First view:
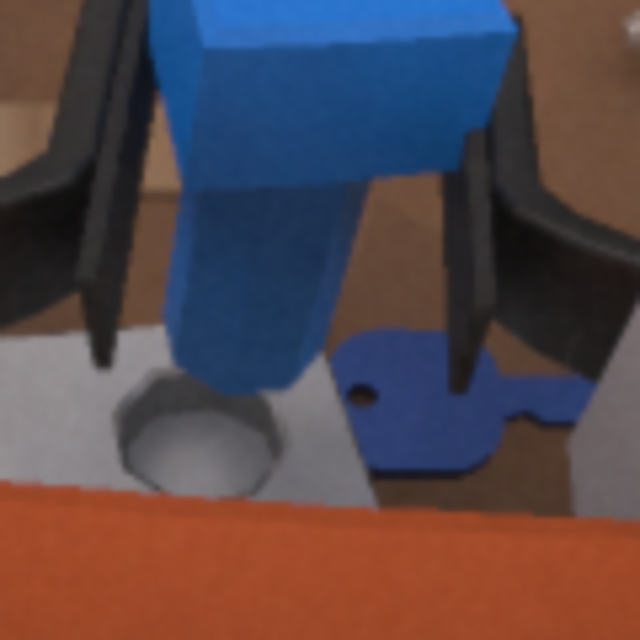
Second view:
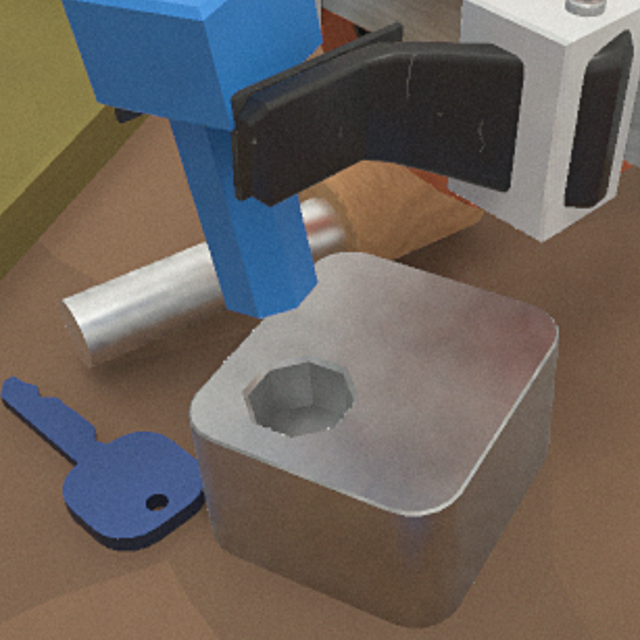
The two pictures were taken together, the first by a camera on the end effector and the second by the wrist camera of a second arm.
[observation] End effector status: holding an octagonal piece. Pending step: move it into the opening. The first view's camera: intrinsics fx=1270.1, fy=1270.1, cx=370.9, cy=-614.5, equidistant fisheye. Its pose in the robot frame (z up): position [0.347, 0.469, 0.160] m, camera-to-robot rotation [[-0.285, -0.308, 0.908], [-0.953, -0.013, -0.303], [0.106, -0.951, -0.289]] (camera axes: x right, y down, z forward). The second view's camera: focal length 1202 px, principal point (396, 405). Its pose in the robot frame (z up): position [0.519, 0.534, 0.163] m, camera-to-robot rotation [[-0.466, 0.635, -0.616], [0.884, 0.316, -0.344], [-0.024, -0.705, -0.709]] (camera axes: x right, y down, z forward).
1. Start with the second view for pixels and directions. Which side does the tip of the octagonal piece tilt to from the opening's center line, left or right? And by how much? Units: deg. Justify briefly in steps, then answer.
Tip at (270, 289)
30 mm back along its center line: (222, 114)
If it were straight, that would be at (247, 111)
The difference has a component of 25.0 px left
At about 7.71 px/mm, that's 25.0 / 7.71 = 3.2 mm
Its rear end leans asin(3.2 / 30) = 6° that way, so its tip points right
=> right, 6 degrees
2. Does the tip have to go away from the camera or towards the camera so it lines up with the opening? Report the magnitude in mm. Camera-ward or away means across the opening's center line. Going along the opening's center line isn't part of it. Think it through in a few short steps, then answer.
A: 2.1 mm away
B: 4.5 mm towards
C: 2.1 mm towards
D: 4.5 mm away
The second view: tip at (270, 289), opening at (300, 394)
The first view: tip at (240, 340), opening at (201, 431)
Let g be the gap along the axis, d the offset away from the second view's camera, and s the offset to the right in the second view
s ≈ -2.7 mm
In the second view it looks 16.0 mm out along the axis: 0.72 g + 0.7 d + 0.01 s = 16.0
In the first view it looks 9.3 mm out along the axis: 0.43 g - 0.59 d - 0.69 s = 9.3
Solving: g = 20.2 mm, d = 2.1 mm
=> C
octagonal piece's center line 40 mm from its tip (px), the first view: (304, 47)
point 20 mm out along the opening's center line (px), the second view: (289, 297)
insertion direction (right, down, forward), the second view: [0.02, 0.71, 0.71]
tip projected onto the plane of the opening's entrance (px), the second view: (282, 387)
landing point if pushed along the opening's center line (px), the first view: (233, 427)
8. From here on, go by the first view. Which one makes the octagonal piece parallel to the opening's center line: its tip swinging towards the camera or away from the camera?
away
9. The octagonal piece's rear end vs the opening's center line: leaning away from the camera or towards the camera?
away
